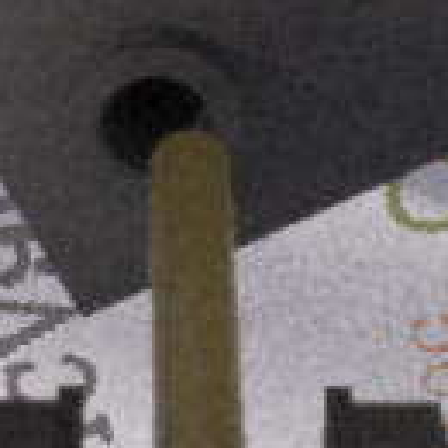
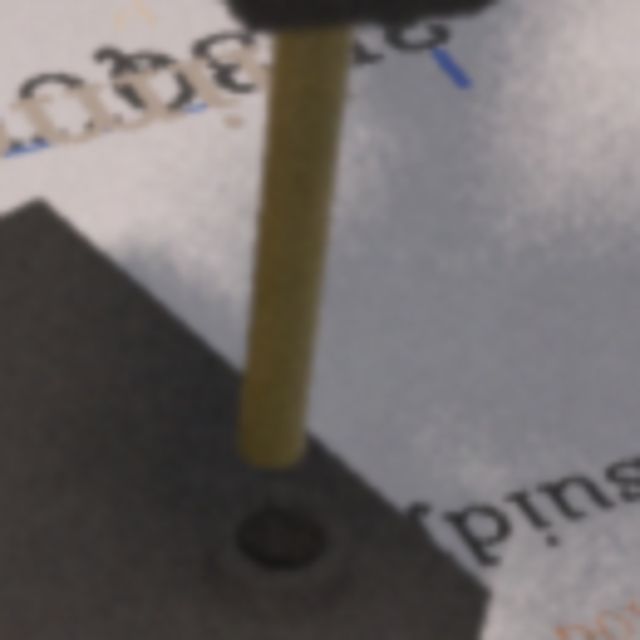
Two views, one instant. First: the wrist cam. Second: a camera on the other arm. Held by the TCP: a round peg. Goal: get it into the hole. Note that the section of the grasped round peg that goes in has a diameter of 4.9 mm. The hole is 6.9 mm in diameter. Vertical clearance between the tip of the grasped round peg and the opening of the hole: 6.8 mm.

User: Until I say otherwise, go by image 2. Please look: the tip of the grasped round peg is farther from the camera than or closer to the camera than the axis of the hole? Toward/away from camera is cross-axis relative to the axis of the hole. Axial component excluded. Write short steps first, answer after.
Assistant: Image 2: tip at [270, 450], hole at [281, 535]
Image 1: tip at [189, 162], hole at [156, 128]
Let g be the gap along the axis, d the offset away from image 2's camera, and s the offset to the right in image 2
s ≈ -1.5 mm
In image 2 it looks 6.0 mm out along the axis: 0.71 g + 0.7 d = 6.0
In image 1 it looks 2.0 mm across the axis (right is positive): 0.96 d - 0.29 s = 2.0
Solving: g = 6.8 mm, d = 1.6 mm
Answer: farther
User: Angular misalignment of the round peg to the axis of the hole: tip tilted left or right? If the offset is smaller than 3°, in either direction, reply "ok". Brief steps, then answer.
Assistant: Tip at [270, 450]
30 mm back along its center line: [309, 74]
If it were straight, that would be at [309, 74]
The difference has a component of 0.0 px left
At about 16.43 px/mm, that's 0.0 / 16.43 = 0.0 mm
Its rear end leans asin(0.0 / 30) = 0° that way
Answer: ok
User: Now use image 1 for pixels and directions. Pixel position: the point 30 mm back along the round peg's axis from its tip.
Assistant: [198, 417]
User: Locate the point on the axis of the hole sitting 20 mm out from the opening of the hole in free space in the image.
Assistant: [157, 279]
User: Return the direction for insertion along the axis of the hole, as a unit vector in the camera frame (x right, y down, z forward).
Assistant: [0.02, -0.45, 0.90]
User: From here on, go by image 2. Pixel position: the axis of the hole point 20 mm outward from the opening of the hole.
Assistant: [305, 320]
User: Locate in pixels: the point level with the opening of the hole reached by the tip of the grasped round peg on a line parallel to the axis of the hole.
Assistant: [263, 517]
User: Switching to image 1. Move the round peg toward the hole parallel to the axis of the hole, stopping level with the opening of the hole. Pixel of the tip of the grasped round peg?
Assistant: [188, 115]
